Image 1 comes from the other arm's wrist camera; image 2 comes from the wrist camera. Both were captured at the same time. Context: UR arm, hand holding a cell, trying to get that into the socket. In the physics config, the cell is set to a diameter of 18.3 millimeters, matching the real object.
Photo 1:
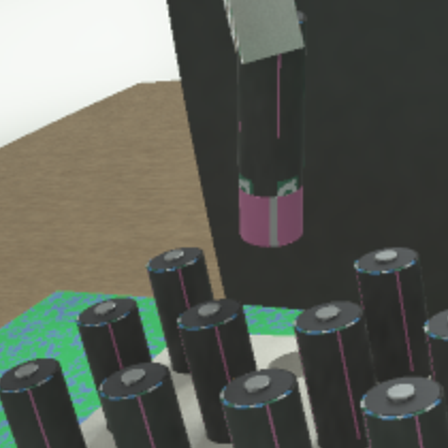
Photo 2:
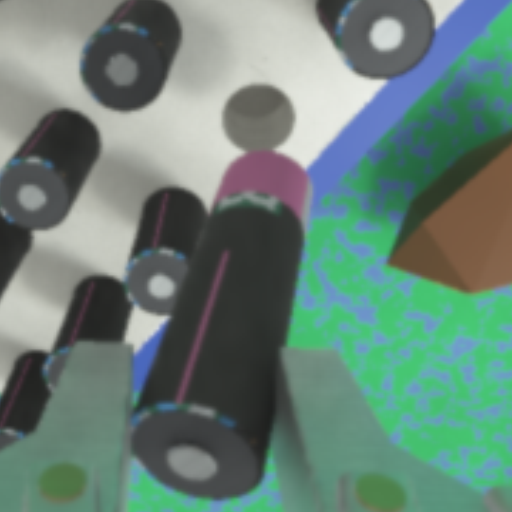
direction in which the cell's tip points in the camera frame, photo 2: [0.29, -0.53, 0.80]
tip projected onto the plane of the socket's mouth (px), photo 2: (260, 121)
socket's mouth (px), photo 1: (296, 364)
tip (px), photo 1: (271, 232)
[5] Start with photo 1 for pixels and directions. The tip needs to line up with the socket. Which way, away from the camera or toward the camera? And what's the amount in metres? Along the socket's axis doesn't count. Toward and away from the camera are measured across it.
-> 0.001 m toward
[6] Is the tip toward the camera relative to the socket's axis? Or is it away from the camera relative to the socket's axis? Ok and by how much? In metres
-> 0.001 m away
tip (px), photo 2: (266, 188)
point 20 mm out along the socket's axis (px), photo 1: (284, 304)
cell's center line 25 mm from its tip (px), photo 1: (270, 153)
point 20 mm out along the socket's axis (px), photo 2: (260, 146)
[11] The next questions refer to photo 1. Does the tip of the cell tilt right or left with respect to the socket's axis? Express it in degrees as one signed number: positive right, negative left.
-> -9
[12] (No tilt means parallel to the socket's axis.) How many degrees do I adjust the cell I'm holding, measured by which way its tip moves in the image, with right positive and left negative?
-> 9°
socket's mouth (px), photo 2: (258, 119)
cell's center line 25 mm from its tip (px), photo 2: (245, 264)
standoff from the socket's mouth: 0.043 m
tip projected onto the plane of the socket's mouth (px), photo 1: (298, 362)
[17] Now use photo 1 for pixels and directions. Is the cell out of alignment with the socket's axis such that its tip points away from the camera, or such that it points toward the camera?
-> away
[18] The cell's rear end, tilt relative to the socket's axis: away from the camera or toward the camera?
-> toward
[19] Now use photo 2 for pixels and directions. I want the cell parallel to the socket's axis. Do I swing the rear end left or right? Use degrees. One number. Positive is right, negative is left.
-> 11
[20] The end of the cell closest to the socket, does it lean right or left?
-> It leans right.
